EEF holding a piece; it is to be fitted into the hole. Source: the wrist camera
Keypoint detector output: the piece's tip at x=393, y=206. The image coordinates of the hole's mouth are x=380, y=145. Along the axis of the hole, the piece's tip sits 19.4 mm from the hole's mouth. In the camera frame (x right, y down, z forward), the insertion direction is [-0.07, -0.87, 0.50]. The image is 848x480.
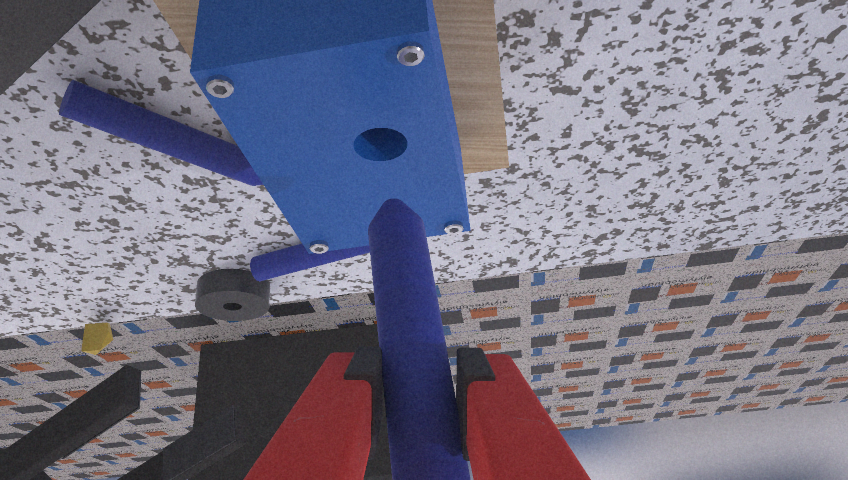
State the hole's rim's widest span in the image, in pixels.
54 px

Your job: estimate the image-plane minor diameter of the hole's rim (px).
33 px

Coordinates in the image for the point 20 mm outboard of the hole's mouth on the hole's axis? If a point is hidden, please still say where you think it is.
x=383, y=203

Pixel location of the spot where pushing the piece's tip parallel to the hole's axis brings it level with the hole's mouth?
x=390, y=151

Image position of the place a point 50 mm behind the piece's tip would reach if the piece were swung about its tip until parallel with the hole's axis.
x=402, y=380

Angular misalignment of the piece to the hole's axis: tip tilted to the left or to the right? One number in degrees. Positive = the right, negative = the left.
-3.1

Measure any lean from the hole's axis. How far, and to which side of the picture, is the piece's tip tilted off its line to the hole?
3.1° to the left

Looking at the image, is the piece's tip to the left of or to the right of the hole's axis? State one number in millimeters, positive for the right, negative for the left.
2.6

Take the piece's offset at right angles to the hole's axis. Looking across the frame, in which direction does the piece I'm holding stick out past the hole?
To the right.

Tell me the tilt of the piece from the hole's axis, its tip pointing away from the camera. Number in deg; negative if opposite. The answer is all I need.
14.9

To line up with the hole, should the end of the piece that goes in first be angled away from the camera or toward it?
toward

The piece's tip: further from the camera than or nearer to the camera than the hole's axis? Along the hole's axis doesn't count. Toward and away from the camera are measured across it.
further

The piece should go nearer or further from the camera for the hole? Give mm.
Nearer, 3.0 mm.

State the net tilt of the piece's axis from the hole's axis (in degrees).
15.2°
